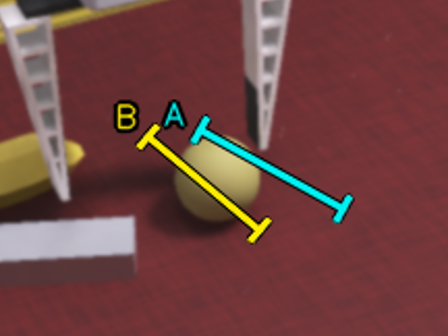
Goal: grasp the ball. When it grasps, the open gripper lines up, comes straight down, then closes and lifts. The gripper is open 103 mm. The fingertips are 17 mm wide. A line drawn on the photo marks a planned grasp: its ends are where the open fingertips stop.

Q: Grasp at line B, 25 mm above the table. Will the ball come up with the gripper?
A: Yes
